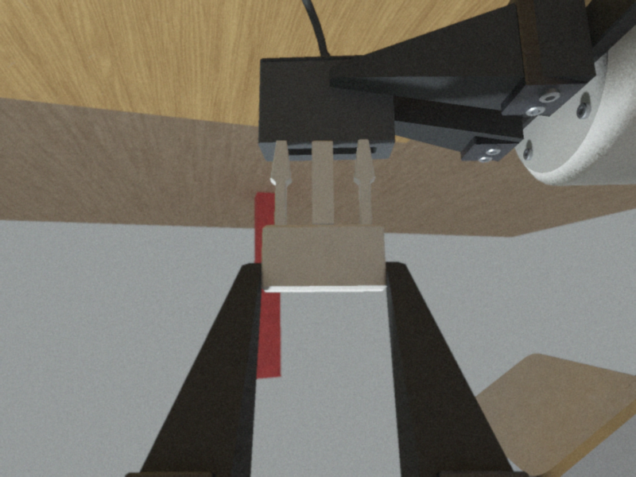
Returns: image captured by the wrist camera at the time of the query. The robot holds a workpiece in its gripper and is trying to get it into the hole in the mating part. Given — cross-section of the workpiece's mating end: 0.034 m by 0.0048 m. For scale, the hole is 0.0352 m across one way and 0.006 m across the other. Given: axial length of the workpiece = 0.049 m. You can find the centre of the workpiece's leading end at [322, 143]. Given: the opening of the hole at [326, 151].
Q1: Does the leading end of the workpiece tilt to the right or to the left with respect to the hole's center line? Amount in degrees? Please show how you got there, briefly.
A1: Leading end at [322, 143]
30 mm back along its center line: [323, 230]
If it were straight, that would be at [323, 231]
The difference has a component of 0.0 px to the left
At about 3.13 px/mm, that's 0.0 / 3.13 = 0.0 mm
Its rear end leans asin(0.0 / 30) = 0° that way
So: 0 degrees

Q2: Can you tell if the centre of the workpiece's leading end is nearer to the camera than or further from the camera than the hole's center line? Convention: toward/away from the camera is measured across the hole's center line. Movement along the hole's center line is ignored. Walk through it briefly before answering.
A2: Leading end at [322, 143], hole at [326, 151]
Gap along the axis ≈ 0.3 mm
Pushed straight in, it lands at [322, 142]
Its miss has a component of 8.7 px nearer to the camera
Scale that way ≈ 1.18 px/mm
Offset = 8.7 / 1.18 = 7.4 mm
So: Nearer

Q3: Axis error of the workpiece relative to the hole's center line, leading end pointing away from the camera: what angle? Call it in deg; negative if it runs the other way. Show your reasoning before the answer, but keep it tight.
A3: If it were straight, the workpiece would be seen about 66° from end-on
It's seen about 64° from end-on
Its rear end leans 66 - 64 = 2° nearer to the camera, so its leading end points further from the camera
So: 2

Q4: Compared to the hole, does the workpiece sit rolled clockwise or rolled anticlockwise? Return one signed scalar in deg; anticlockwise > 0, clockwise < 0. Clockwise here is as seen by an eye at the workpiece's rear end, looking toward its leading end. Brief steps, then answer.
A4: Across its leading end, its midline runs from [276, 143] to [367, 142]
Matched to the hole, that would run from [277, 144] to [368, 142]
So it's rolled about 1° clockwise
So: -1

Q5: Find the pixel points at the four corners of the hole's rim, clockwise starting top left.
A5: [276, 149], [377, 146], [375, 153], [278, 155]

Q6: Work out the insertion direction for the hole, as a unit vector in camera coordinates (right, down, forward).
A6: [-0.01, -0.98, 0.18]

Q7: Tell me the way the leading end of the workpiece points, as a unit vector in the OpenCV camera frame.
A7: [-0.01, -0.97, 0.23]
